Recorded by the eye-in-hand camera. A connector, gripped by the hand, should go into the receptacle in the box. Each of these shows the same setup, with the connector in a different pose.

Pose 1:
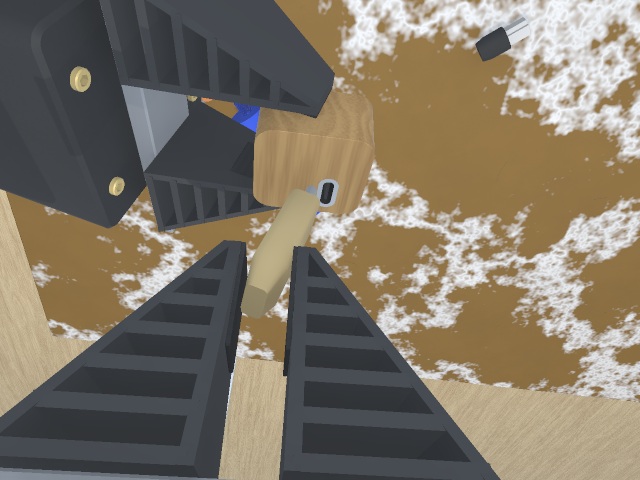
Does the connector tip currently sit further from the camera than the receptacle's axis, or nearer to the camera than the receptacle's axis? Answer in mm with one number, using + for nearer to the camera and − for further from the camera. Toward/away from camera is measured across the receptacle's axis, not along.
0.9
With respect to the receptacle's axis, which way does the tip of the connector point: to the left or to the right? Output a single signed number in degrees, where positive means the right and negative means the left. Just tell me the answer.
14
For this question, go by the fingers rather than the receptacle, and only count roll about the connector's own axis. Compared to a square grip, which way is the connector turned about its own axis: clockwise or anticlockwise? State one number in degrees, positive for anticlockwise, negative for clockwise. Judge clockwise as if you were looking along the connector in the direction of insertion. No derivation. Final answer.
-10
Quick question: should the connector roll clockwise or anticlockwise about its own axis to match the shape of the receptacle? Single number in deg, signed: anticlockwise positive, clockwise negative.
6
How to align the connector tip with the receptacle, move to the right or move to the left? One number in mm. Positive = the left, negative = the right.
-4.4
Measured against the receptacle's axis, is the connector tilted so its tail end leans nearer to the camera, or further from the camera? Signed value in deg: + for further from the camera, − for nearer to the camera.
-15

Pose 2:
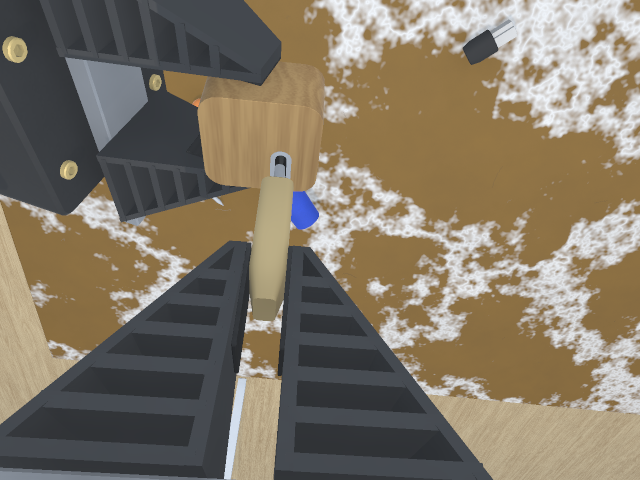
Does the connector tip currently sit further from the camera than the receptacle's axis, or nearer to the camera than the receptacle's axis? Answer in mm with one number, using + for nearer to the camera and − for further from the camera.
0.0
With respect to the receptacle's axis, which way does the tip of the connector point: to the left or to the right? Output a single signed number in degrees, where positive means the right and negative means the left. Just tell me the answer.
0
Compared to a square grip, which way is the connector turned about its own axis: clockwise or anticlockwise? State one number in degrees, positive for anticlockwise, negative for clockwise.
0
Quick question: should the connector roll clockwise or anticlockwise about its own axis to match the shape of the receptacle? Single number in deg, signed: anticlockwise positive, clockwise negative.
0
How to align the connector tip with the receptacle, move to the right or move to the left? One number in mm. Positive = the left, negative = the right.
0.0
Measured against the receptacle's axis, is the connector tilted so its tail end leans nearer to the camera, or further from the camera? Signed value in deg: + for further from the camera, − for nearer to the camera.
0
